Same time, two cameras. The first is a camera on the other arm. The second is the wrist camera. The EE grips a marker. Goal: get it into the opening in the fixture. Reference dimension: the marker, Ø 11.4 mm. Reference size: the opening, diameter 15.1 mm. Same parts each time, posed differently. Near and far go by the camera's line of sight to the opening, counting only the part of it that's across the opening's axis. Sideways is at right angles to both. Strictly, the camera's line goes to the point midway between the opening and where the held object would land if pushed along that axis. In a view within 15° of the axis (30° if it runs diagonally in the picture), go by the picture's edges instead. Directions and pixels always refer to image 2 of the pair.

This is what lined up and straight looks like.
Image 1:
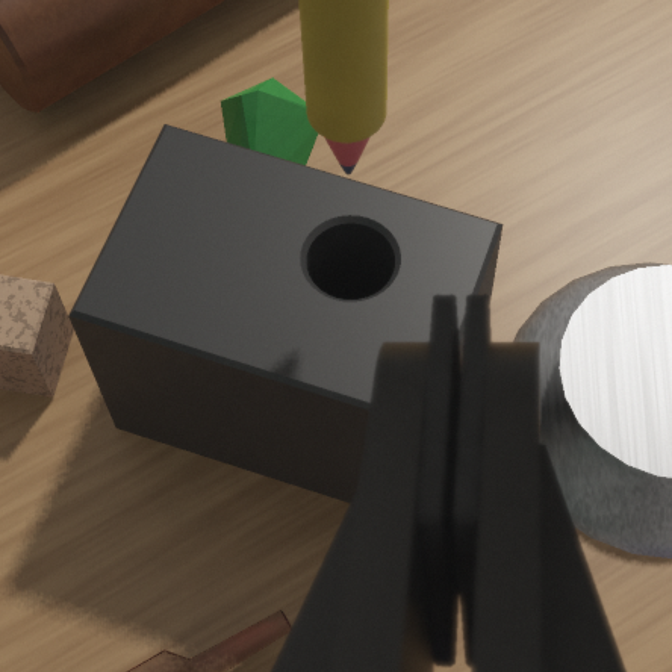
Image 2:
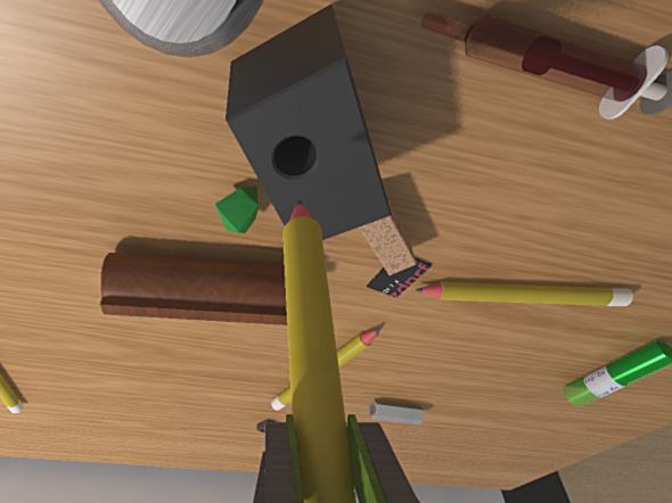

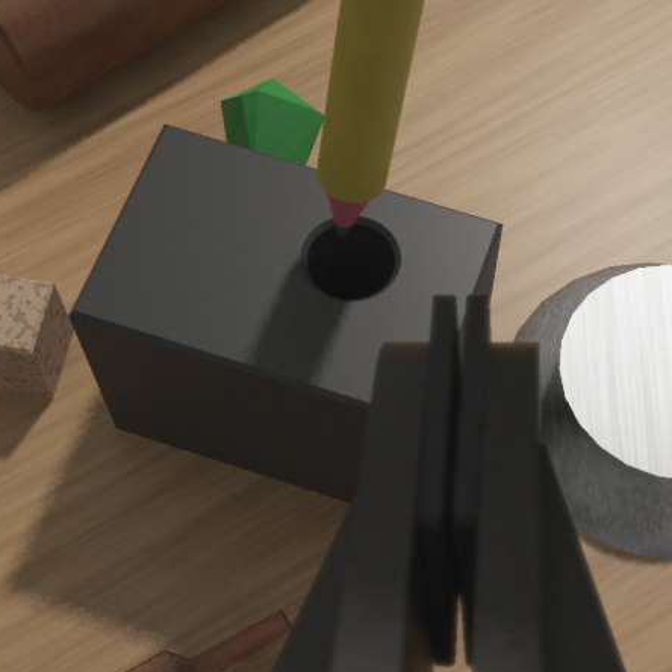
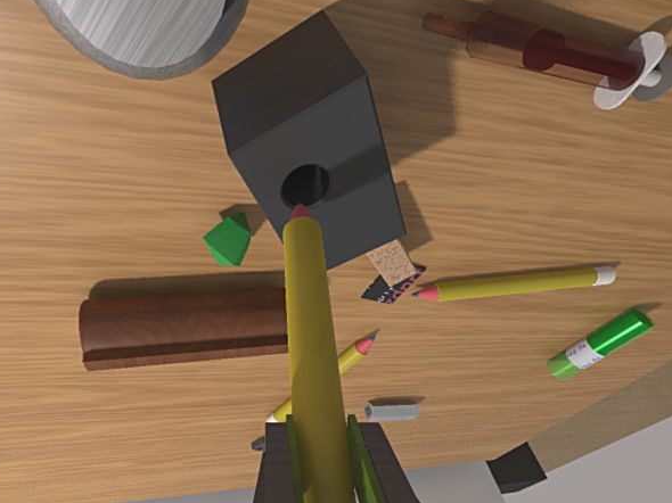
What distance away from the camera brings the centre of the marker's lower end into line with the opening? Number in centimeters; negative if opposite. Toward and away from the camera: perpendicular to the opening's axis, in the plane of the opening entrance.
-0.3
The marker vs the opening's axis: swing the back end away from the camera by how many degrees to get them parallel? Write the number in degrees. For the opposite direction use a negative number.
+4.4
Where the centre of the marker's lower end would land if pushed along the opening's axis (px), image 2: (299, 201)

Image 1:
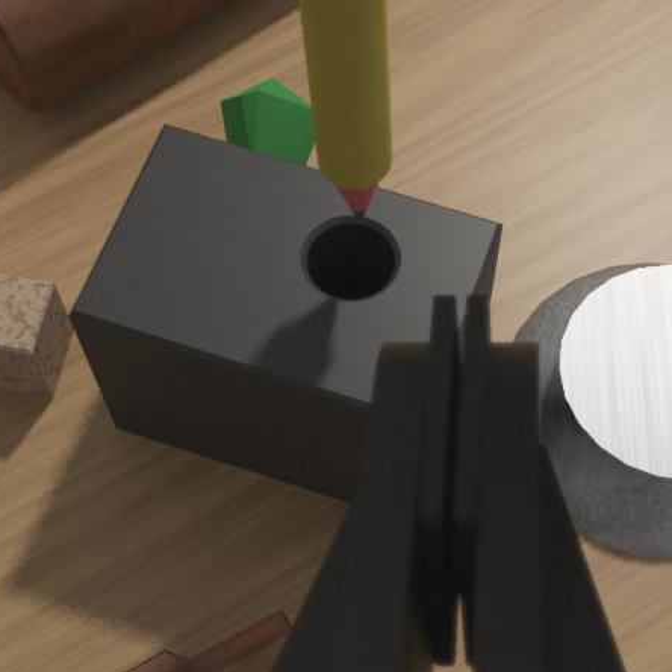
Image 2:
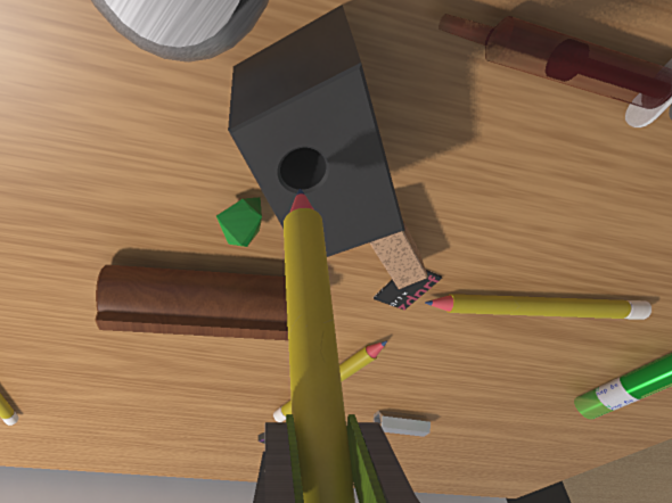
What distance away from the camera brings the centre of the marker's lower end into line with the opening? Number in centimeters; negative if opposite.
+0.1
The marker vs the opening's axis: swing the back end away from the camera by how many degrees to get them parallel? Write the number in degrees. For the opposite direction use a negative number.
-3.0
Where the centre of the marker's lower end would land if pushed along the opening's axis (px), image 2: (298, 169)

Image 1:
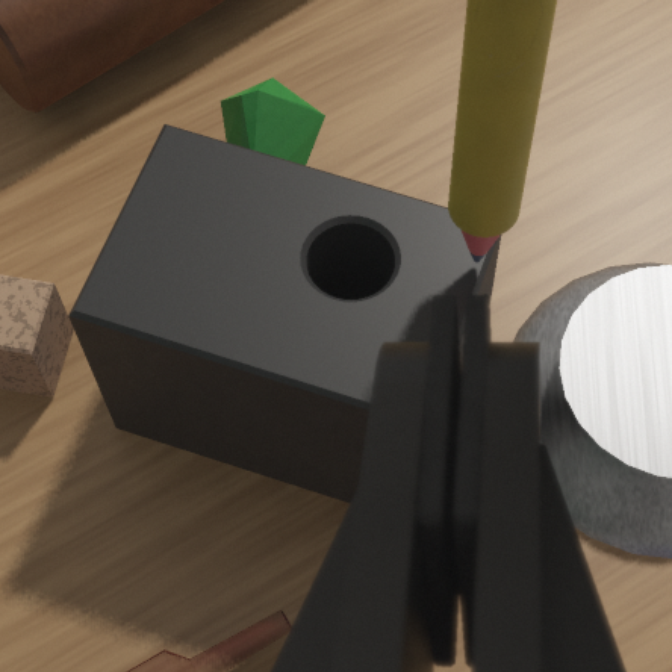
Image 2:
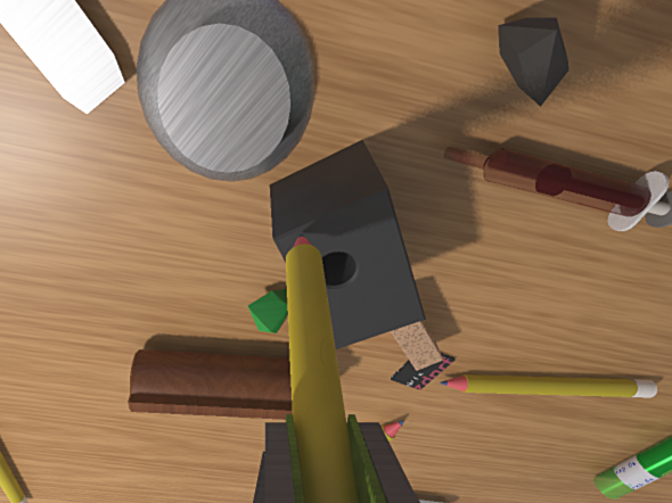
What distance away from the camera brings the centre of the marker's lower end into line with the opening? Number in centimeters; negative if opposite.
+1.9
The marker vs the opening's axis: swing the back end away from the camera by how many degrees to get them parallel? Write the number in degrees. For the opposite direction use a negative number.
-0.7
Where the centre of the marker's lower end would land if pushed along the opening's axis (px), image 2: (300, 232)

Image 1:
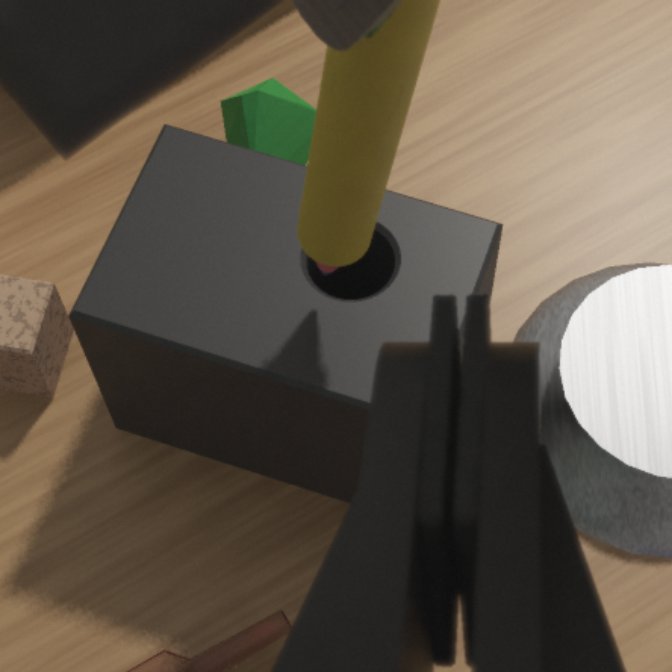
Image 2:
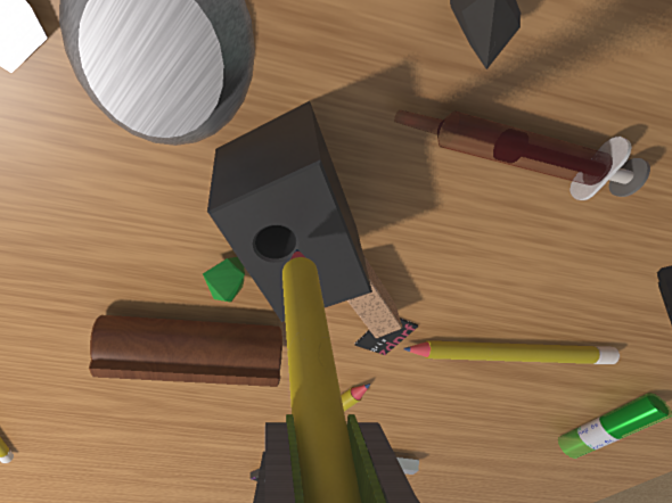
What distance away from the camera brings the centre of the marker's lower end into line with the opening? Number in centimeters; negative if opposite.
+0.1
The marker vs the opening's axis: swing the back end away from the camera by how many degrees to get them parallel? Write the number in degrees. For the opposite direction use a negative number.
+10.0
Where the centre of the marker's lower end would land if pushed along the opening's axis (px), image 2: (296, 240)
